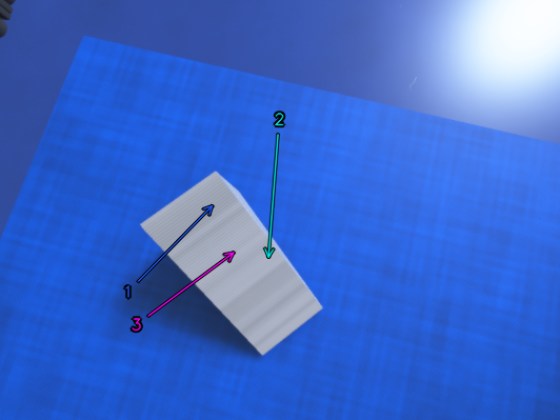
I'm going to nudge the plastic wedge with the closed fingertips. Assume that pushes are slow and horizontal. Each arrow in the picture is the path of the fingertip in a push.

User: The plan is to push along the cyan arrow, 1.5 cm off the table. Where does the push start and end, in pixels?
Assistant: From [278, 134] to [268, 257]

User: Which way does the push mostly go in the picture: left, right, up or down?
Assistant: down

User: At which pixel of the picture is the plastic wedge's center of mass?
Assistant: [231, 251]

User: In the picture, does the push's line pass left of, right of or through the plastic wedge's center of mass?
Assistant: Right of it

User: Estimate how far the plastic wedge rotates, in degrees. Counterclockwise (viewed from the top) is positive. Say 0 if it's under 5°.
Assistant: -23
